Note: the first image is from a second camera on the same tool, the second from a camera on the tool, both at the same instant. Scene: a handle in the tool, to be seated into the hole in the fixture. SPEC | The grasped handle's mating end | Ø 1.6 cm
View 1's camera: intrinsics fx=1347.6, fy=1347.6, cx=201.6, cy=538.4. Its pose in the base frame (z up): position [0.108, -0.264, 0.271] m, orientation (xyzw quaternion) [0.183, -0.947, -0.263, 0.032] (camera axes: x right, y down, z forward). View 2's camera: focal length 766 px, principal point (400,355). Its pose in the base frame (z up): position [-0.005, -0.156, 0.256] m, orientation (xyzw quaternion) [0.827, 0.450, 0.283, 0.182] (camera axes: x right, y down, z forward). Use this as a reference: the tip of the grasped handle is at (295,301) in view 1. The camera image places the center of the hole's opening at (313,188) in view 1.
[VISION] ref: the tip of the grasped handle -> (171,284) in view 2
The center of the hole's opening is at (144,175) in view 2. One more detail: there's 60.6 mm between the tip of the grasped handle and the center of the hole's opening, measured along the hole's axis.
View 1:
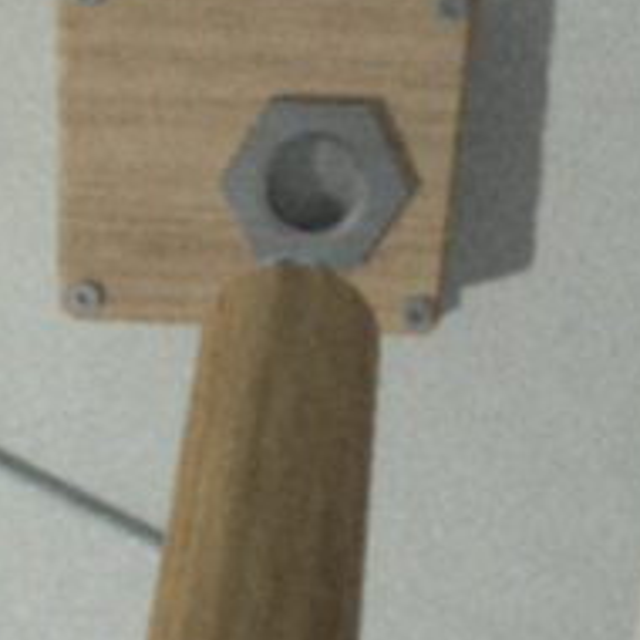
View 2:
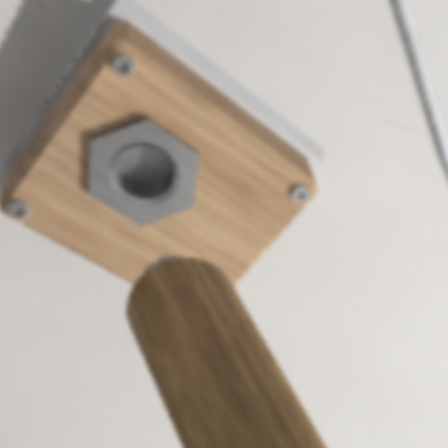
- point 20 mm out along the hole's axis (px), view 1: (318,211)
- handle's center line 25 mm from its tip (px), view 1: (283,394)
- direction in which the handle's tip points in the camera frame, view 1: [0.11, -0.61, 0.78]
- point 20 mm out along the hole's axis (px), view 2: (144,207)
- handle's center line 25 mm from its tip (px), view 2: (195,333)
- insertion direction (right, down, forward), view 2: [-0.24, -0.62, 0.75]
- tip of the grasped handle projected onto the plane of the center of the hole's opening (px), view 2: (167,173)
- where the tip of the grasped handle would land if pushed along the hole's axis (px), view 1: (285,211)
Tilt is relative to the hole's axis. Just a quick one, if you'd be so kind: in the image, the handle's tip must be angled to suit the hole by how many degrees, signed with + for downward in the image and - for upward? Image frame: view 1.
+13°
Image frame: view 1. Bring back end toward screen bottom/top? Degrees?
Toward screen top, 13°
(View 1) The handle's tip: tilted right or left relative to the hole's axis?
right
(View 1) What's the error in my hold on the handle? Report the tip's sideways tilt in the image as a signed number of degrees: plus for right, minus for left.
5°
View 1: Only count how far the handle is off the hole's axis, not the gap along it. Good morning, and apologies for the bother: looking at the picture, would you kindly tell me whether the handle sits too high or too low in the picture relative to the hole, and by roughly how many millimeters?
Too low, by 4.3 mm
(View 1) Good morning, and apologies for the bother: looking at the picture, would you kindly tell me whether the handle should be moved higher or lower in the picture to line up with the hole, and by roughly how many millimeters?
Higher, by 4.3 mm
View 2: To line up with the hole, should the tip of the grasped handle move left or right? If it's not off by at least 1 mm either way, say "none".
left
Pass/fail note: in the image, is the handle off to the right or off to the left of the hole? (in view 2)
Off to the right
